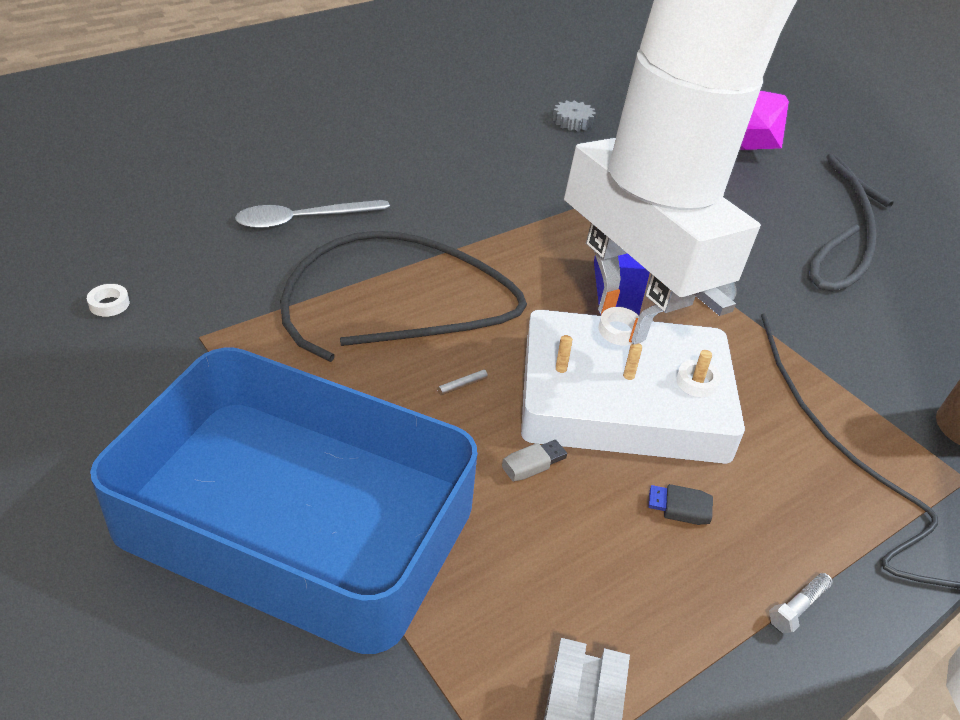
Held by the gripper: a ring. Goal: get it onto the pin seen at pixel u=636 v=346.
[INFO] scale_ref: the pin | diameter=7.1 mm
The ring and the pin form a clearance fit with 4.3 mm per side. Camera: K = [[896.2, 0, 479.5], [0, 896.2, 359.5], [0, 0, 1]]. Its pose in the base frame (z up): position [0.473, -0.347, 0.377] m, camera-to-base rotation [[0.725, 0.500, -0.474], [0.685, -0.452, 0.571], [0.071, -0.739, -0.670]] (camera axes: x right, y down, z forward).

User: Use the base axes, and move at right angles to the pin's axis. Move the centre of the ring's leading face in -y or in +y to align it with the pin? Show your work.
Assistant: Move right ≈ 11.8 mm, along [0.88, 0.47, 0.00]
Move away from the camera ≈ -8.7 mm, along [-0.47, 0.88, 0.00]
y: 11.8 × 0.47 + -8.7 × 0.88 = -2.1 mm
So: -y
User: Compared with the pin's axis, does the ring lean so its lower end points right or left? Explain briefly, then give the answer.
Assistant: Lower end at (618, 330)
10 mm back along its center line: (622, 318)
If it were straight, that would be at (621, 317)
The difference has a component of 1.2 px right
At about 1.77 px/mm, that's 1.2 / 1.77 = 0.7 mm
Its tail end leans asin(0.7 / 10) = 4° that way, so its lower end points left
So: Left
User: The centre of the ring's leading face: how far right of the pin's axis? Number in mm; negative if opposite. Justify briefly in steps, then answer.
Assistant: Lower end at (618, 330), pin at (636, 346)
Gap along the axis ≈ 1.1 mm
Pushed straight on, it lands at (618, 332)
Its miss has a component of 20.8 px left
Scale that way ≈ 1.76 px/mm
Offset = 20.8 / 1.76 = 11.8 mm
So: -11.8
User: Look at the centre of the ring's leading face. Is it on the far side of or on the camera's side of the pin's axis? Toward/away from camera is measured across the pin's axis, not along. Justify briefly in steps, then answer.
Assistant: Lower end at (618, 330), pin at (636, 346)
Gap along the axis ≈ 1.1 mm
Pushed straight on, it lands at (618, 332)
Its miss has a component of 9.7 px away from the camera
Scale that way ≈ 1.1 px/mm
Offset = 9.7 / 1.1 = 8.8 mm
So: Far side
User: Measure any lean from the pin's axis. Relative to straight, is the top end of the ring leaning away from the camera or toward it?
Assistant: It leans 3 degrees toward the camera.
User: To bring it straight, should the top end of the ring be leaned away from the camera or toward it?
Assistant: Lean it 3 degrees away from the camera.
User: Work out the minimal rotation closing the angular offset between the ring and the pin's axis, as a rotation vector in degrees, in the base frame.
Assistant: [-1, -5, 0]
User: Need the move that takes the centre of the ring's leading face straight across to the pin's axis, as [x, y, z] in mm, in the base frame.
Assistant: [14.5, -2.2, 0.0]
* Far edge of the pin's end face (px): (637, 342)
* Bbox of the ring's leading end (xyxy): [598, 316, 639, 345]
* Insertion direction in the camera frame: [-0.07, 0.74, 0.67]
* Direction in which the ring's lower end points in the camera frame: [-0.12, 0.69, 0.71]
